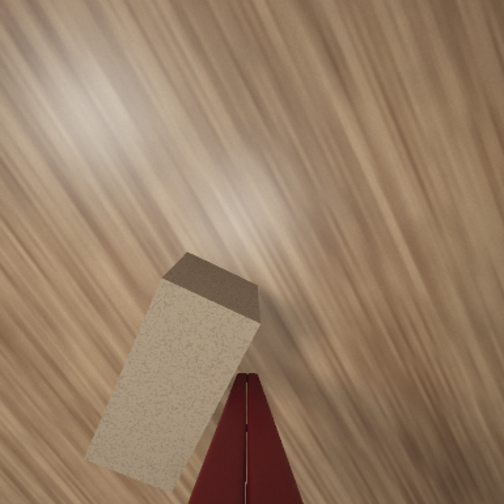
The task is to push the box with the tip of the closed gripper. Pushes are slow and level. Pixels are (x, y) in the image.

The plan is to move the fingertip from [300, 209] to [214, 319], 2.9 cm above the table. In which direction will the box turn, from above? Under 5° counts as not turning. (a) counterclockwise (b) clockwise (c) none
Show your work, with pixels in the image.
In the image, it goes mostly down.
The center of mass is at [180, 362].
The push's line passes through the center of mass.
Pushing down, through the center of mass, slides it with almost no turn.
Answer: c
